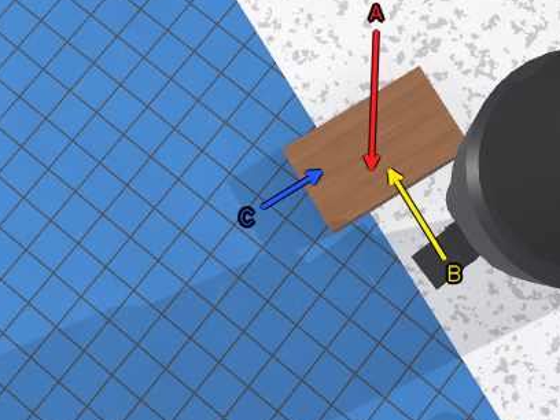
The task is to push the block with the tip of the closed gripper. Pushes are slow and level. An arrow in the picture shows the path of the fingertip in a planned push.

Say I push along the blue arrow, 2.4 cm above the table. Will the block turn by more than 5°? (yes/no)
no
